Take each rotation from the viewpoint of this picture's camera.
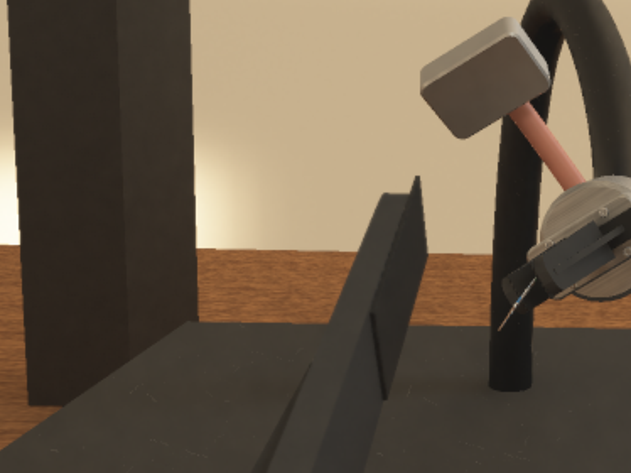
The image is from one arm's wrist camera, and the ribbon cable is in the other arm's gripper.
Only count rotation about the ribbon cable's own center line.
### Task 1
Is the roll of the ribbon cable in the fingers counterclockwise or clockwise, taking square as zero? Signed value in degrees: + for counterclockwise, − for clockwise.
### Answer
25
